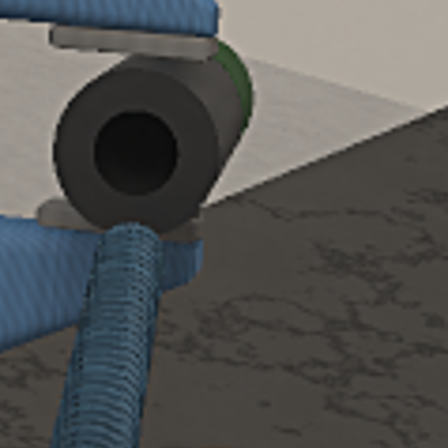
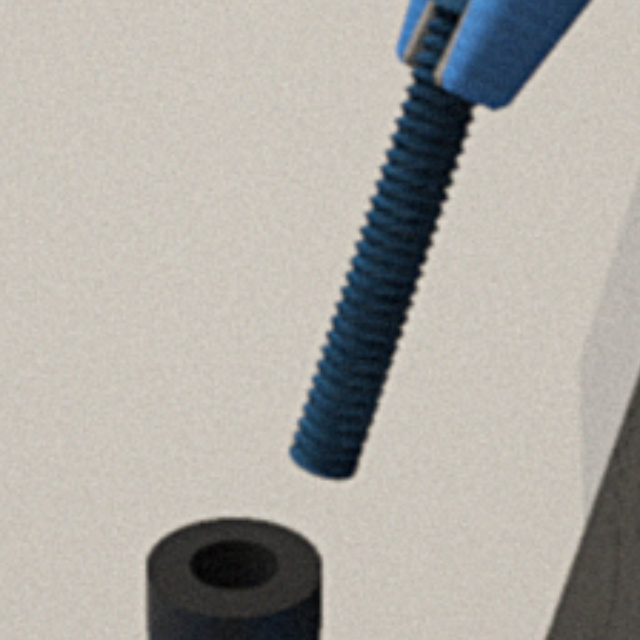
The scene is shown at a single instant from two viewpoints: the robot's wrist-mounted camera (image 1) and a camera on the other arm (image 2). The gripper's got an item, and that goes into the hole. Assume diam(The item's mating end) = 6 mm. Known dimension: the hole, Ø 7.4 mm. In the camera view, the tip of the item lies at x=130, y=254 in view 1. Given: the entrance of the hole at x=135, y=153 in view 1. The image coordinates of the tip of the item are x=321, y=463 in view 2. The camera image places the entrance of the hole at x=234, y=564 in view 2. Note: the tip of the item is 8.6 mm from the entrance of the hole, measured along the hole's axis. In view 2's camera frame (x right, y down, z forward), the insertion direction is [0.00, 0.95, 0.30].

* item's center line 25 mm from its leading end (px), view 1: x=99, y=418
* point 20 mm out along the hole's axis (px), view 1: x=103, y=187
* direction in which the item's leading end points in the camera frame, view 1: [0.09, -0.22, 0.97]
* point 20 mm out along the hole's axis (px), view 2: x=234, y=340
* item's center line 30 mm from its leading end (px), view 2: x=435, y=117
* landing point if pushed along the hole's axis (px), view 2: x=319, y=556
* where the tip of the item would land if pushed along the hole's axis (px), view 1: x=143, y=236

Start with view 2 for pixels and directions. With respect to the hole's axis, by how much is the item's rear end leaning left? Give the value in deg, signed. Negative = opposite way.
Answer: -16.0

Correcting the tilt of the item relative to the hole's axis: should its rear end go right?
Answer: no

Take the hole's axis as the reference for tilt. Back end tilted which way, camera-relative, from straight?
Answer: Away from the camera.

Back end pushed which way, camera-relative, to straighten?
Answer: Toward the camera.

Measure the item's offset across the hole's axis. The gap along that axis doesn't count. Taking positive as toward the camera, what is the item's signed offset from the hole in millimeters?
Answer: -1 mm

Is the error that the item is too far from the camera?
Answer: Yes

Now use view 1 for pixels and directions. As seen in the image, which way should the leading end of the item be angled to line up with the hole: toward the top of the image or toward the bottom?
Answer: bottom

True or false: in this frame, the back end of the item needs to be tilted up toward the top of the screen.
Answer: True
